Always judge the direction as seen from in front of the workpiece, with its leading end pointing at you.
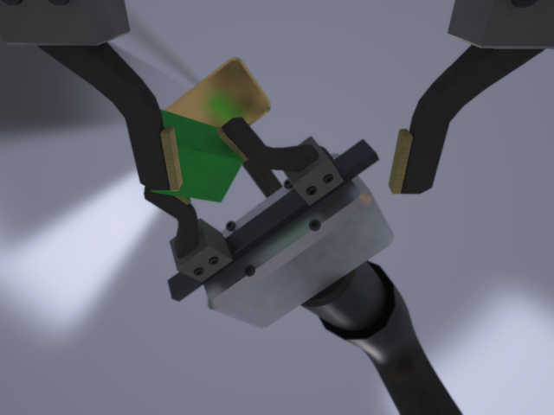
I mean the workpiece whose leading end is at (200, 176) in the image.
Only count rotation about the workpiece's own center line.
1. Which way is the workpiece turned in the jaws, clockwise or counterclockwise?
Counterclockwise
